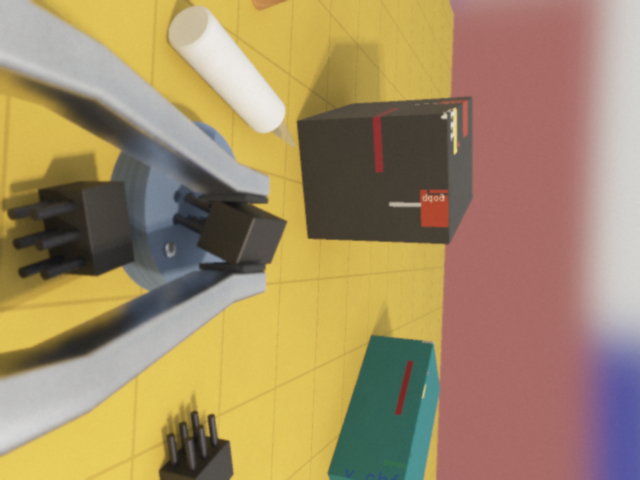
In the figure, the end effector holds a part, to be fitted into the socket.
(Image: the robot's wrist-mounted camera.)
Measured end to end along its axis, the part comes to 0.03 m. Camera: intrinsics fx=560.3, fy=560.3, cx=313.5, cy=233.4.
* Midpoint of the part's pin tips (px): [196, 209]
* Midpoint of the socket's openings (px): [190, 209]
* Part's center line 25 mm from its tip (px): [252, 237]
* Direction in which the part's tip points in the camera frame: [-0.85, -0.40, 0.36]
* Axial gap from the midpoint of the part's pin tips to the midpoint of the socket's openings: 0.2 cm
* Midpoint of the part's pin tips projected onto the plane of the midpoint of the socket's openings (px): [190, 209]
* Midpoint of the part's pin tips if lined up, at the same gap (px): [196, 209]

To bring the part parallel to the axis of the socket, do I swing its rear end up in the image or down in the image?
Up

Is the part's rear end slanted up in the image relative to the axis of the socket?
No

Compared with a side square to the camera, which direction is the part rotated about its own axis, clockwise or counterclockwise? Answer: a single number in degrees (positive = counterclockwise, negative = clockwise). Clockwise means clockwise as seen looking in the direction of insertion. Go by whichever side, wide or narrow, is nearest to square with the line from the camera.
12
